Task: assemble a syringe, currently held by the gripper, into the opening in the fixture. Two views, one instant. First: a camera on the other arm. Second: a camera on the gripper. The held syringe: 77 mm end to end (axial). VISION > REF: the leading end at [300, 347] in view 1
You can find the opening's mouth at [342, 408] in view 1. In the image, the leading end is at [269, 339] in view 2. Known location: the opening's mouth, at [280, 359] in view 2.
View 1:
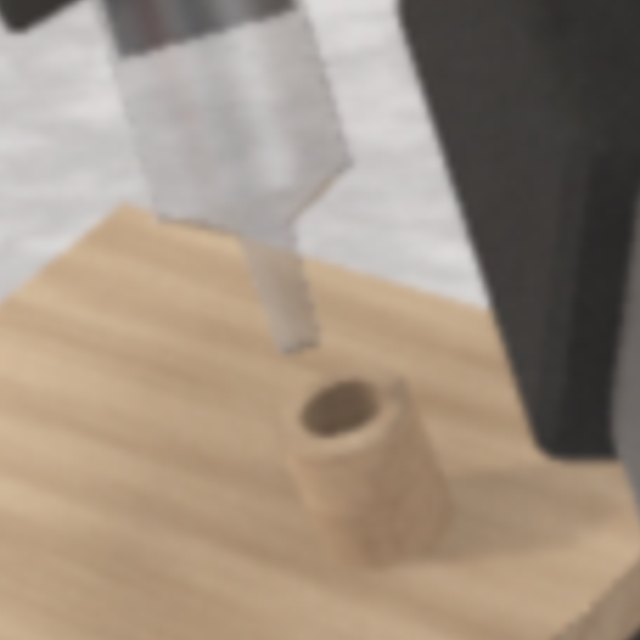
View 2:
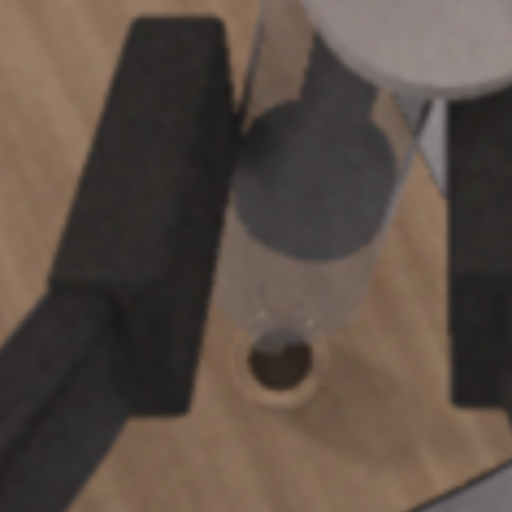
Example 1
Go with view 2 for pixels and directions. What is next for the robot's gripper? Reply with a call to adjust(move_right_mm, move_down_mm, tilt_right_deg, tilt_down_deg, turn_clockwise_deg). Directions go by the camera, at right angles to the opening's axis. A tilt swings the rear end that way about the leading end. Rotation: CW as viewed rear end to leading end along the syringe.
adjust(1.1, 1.7, -9, 26, 0)
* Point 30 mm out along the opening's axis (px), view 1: [221, 102]
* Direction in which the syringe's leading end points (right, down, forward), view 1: [0.27, 0.96, -0.08]
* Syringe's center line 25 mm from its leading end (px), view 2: [307, 204]
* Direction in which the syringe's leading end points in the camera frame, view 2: [-0.27, 0.63, 0.73]
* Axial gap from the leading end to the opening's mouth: 5.7 mm
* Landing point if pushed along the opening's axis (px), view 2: [271, 343]
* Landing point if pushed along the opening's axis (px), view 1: [322, 404]
